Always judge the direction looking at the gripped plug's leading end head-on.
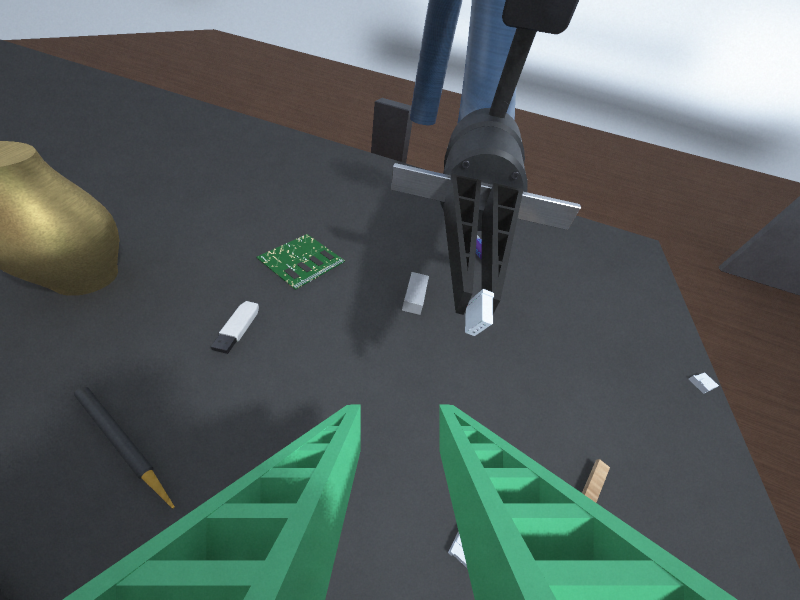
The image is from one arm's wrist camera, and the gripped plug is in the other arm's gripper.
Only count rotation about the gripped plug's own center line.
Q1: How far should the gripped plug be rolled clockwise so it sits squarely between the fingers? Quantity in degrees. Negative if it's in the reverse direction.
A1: -17
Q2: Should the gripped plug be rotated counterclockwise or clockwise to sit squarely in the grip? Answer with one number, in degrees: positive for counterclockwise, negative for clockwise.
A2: 17
